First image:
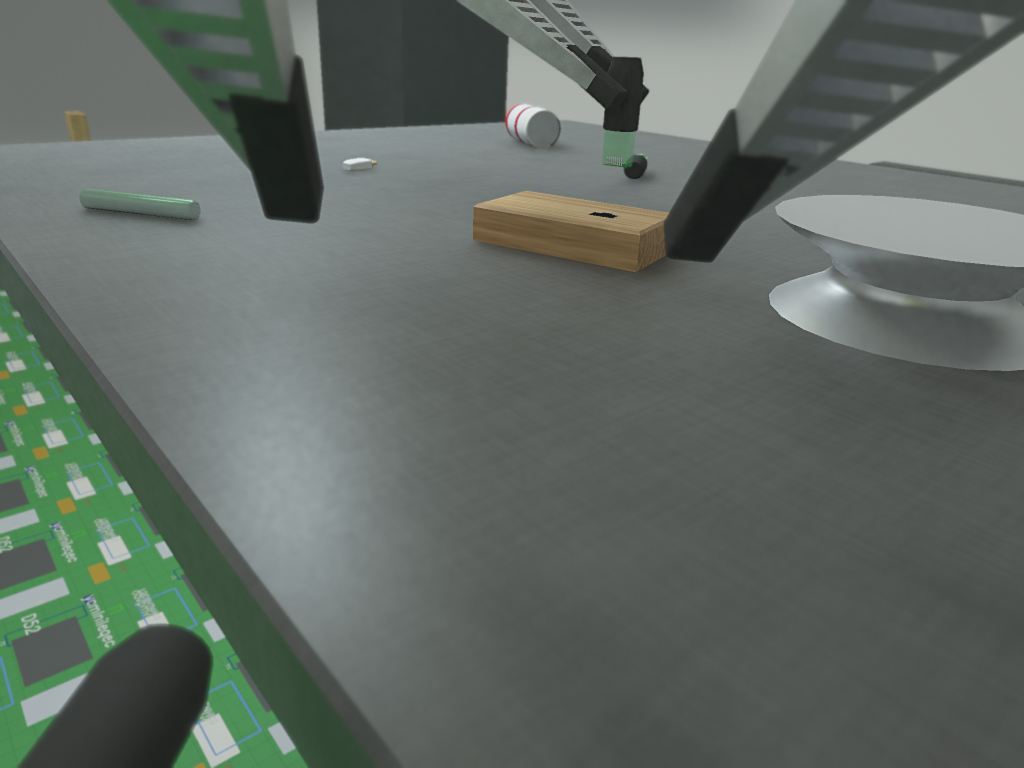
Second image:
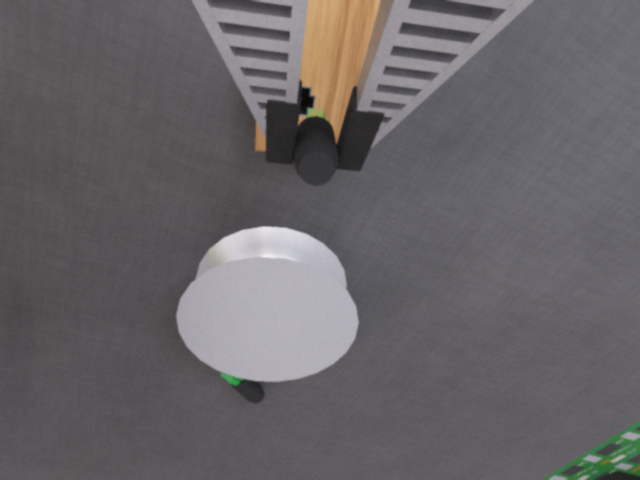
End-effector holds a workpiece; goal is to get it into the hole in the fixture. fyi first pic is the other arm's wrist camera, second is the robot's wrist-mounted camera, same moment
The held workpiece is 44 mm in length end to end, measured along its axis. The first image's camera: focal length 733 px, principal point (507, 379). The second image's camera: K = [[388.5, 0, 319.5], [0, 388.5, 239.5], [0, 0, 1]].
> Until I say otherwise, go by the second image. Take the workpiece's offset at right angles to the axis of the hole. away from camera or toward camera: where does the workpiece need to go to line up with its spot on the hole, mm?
toward camera, 2.7 mm
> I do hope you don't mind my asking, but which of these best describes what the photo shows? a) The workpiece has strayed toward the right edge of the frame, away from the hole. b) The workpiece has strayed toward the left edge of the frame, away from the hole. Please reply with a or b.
a
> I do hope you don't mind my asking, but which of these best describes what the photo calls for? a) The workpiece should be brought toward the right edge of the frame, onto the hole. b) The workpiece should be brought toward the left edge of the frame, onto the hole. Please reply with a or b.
b
